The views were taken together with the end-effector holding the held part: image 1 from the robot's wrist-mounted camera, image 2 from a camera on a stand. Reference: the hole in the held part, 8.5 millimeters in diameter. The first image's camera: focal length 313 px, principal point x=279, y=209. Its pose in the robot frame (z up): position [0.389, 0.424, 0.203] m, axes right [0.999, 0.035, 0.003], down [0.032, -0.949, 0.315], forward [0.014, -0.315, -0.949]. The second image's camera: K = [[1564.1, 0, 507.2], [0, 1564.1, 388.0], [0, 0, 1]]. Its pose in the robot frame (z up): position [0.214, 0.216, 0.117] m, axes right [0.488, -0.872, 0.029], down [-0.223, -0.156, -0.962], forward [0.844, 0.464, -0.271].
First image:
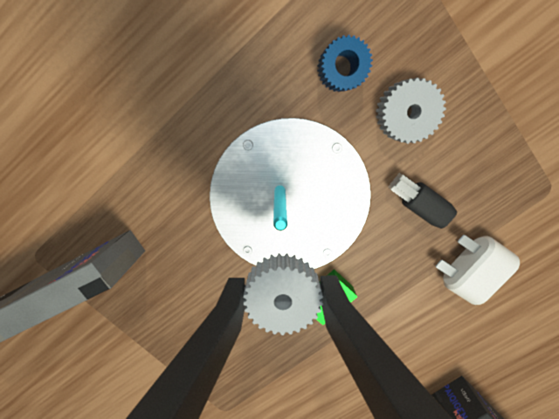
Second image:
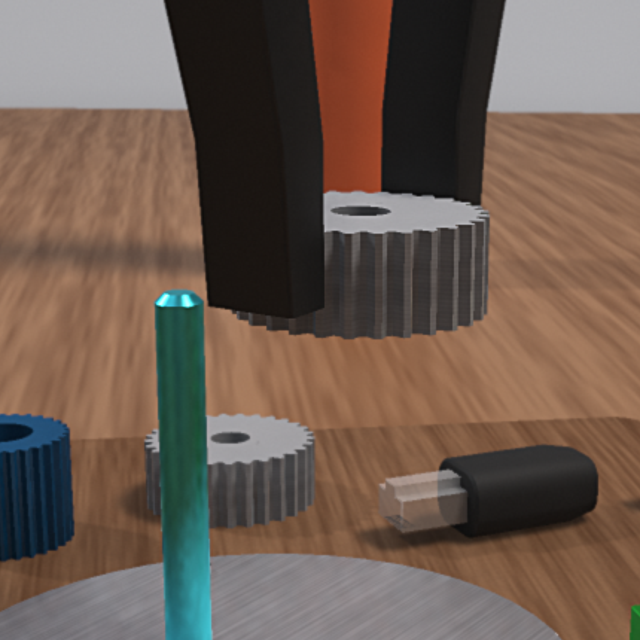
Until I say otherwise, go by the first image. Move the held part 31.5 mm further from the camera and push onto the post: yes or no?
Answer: No. That move goes the wrong way. Shift the held part 31.5 mm nearer to the camera. Then slide it straight on.
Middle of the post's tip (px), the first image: x=280, y=225
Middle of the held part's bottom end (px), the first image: x=282, y=285
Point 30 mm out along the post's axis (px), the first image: x=281, y=253
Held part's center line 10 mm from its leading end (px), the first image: x=282, y=297
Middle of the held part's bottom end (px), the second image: x=360, y=308
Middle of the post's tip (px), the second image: x=178, y=292
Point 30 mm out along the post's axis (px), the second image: x=172, y=90
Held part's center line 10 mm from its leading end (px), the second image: x=360, y=239
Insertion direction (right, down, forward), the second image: [-0.03, 0.96, 0.27]
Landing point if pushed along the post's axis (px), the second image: x=360, y=318
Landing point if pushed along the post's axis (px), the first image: x=282, y=283
